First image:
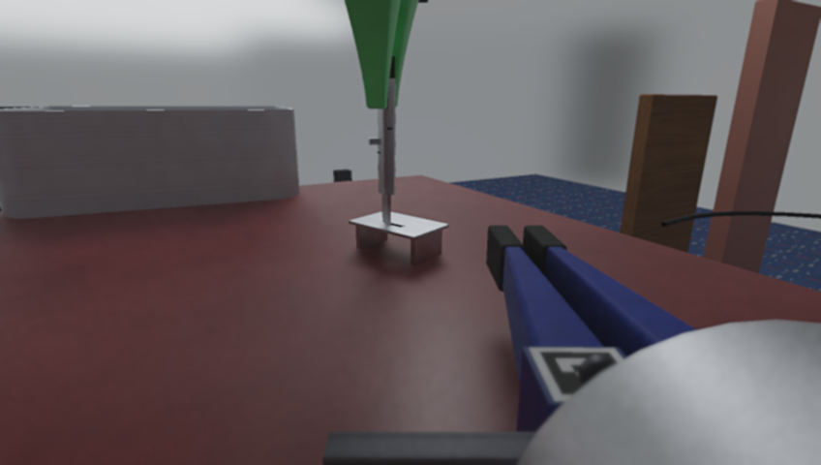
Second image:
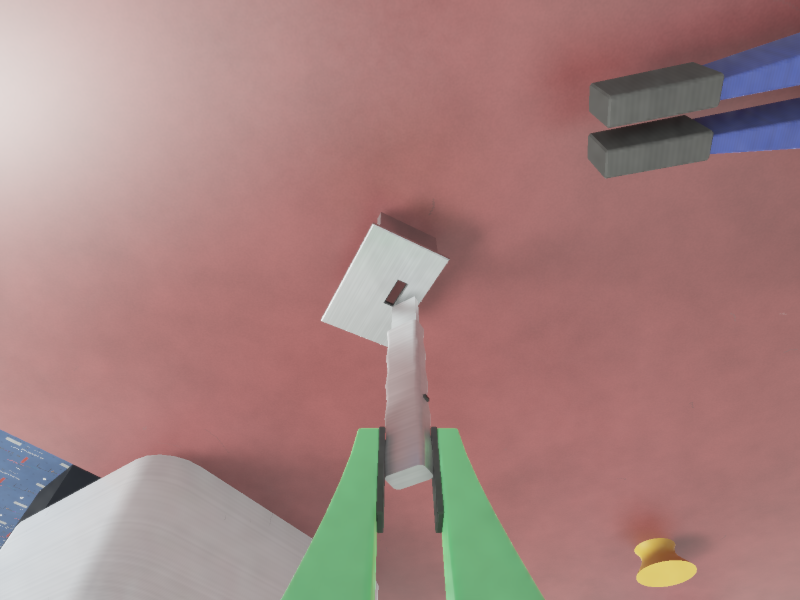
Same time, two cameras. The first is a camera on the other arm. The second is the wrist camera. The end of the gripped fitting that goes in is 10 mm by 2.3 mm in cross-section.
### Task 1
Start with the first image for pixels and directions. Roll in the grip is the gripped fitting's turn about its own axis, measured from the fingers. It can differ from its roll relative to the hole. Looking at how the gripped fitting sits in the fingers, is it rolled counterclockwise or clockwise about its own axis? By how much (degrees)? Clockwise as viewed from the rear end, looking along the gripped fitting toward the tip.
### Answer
Counterclockwise, 31 deg
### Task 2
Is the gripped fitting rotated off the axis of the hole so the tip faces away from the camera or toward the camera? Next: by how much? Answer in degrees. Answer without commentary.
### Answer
0 deg
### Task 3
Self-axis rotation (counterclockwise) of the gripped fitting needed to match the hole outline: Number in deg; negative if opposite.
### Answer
32
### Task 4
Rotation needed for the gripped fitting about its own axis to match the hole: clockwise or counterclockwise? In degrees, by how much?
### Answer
Counterclockwise, 32 deg
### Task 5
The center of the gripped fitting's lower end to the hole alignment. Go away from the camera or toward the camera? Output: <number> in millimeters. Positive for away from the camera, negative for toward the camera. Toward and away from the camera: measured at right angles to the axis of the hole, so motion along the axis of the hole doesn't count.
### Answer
2.4
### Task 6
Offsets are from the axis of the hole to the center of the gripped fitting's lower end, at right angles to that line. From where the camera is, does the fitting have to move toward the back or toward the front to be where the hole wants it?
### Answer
back
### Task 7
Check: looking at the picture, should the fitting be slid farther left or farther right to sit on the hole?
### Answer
Farther right
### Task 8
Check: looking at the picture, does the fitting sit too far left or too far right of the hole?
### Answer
Too far left
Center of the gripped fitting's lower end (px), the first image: (386, 223)
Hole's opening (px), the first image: (394, 224)
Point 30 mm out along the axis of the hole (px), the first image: (394, 170)
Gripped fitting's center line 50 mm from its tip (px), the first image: (386, 129)
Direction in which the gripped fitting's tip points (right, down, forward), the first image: [-0.01, 0.96, 0.29]
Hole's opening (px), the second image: (395, 293)
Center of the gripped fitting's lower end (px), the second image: (404, 303)
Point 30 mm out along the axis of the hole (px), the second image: (395, 346)
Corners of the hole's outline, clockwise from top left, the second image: (398, 280), (407, 284), (393, 306), (384, 302)
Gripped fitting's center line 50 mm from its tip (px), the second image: (407, 403)
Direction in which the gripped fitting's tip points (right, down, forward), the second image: [0.00, -0.58, 0.82]
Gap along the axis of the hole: 1.3 mm
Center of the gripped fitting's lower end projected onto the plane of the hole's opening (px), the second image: (404, 301)
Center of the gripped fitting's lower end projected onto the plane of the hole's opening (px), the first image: (386, 226)
